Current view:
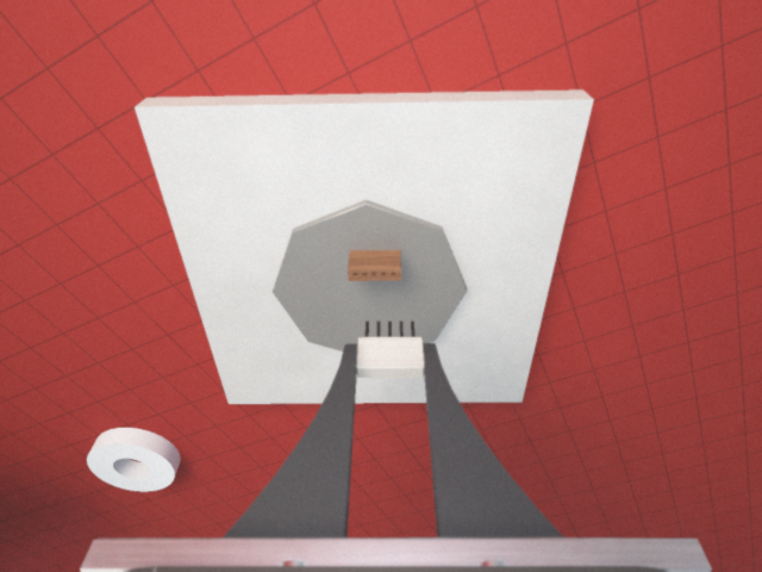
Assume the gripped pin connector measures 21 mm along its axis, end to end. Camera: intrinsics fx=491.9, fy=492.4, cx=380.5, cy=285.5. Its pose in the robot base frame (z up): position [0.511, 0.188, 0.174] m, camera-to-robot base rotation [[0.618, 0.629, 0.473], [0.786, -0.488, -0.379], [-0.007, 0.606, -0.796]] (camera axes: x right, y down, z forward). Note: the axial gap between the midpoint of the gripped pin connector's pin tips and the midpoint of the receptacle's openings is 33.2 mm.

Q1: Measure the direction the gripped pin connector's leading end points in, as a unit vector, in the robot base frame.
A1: [0.00, 0.00, -1.00]
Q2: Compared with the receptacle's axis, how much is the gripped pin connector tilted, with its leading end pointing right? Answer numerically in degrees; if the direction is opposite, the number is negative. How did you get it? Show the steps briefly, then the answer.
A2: Leading end at (389, 322)
20 mm back along its center line: (390, 370)
If it were straight, that would be at (390, 370)
The difference has a component of 0.0 px right
At about 3.59 px/mm, that's 0.0 / 3.59 = 0.0 mm
Its rear end leans asin(0.0 / 20) = 0° that way
Final answer: 0
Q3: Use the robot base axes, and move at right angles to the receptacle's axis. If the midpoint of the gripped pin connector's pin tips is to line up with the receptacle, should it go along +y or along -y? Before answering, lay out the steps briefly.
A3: Move right ≈ -5.4 mm, along [0.62, 0.78, 0.00]
Move farther from the camera ≈ 5.8 mm, along [0.78, -0.62, 0.00]
y: -5.4 × 0.78 + 5.8 × -0.62 = -7.8 mm
Final answer: -y
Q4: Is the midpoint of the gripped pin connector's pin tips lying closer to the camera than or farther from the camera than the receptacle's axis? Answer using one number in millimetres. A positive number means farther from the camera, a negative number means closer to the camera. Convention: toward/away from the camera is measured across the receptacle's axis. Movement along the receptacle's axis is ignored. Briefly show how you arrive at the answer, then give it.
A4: Leading end at (389, 322), receptacle at (374, 274)
Gap along the axis ≈ 33.2 mm
Pushed straight in, it lands at (389, 261)
Its miss has a component of 12.9 px closer to the camera
Scale that way ≈ 2.22 px/mm
Offset = 12.9 / 2.22 = 5.8 mm
Final answer: -5.8
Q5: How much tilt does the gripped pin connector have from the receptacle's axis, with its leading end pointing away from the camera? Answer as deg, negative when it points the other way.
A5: 0
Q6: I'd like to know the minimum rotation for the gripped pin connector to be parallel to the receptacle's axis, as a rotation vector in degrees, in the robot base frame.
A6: [0, 0, 0]
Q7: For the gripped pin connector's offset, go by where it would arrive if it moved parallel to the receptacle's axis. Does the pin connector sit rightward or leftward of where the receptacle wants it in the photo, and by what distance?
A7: Rightward, 5.4 mm
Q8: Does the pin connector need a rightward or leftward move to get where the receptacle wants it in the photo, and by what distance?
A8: Leftward, 5.4 mm
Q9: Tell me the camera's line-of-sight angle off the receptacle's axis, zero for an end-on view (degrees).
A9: 36°
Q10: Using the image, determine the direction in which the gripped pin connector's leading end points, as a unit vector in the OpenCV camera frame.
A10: [0.01, -0.61, 0.80]
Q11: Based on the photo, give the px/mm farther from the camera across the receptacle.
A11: 2.2
